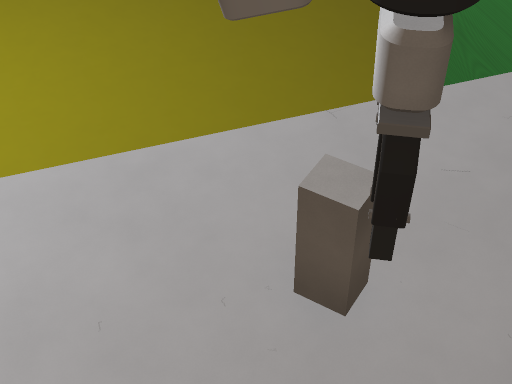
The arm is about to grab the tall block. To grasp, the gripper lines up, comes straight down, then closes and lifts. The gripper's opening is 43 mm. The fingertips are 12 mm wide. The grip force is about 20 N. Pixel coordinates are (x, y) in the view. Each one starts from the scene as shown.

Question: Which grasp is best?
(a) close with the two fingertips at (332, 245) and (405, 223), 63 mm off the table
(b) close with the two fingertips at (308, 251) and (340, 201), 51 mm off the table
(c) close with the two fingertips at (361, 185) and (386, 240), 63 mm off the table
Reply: (b)
